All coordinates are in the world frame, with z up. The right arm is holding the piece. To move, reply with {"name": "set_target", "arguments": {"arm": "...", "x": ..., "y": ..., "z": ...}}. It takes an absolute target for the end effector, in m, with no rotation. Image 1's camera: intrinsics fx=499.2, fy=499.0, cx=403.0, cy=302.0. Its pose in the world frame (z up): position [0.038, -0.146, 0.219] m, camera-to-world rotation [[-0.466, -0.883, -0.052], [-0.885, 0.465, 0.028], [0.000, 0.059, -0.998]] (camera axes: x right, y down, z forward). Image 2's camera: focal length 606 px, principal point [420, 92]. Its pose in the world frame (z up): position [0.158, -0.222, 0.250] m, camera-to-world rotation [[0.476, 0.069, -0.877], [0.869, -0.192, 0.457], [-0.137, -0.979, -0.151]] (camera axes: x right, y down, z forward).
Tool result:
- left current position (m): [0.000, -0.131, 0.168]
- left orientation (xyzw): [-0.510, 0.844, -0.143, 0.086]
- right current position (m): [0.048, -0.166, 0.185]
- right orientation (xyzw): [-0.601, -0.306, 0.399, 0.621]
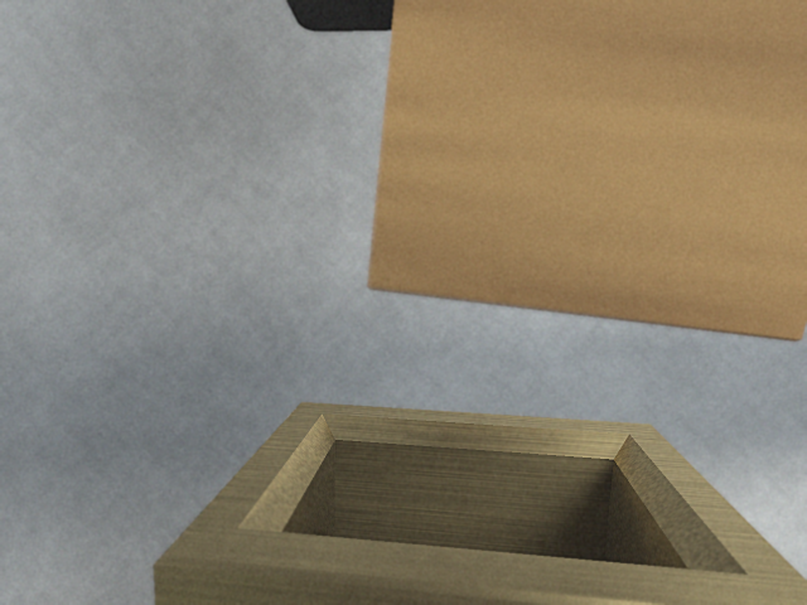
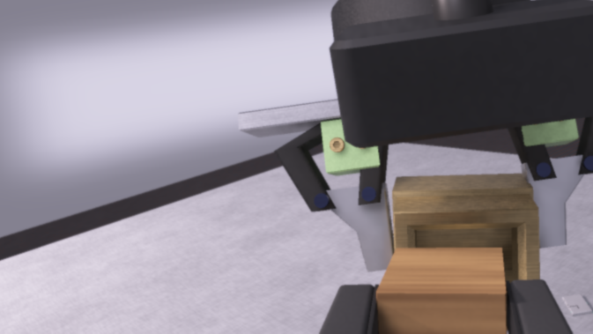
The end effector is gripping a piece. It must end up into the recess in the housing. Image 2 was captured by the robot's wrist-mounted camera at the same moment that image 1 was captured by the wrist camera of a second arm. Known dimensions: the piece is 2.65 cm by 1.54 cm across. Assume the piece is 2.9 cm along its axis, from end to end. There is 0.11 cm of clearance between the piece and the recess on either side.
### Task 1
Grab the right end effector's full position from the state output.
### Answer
[0.048, -0.166, 0.185]
